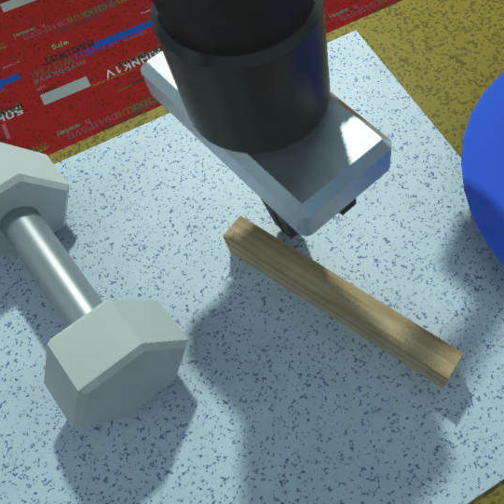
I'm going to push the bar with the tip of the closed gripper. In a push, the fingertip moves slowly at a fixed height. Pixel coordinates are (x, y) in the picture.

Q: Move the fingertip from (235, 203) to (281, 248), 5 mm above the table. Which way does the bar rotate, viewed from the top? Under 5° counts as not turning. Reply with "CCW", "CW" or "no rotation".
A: no rotation
